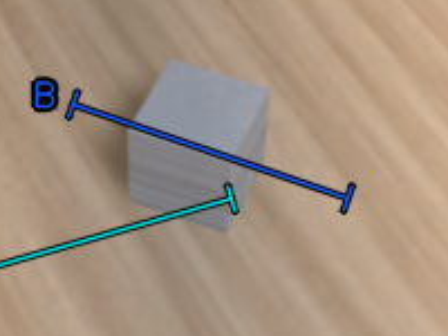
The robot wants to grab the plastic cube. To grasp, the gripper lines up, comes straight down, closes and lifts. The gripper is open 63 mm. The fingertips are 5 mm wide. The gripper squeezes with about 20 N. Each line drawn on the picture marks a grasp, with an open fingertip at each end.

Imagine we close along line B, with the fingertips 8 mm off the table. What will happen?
It's held firmly, and lifts cleanly.
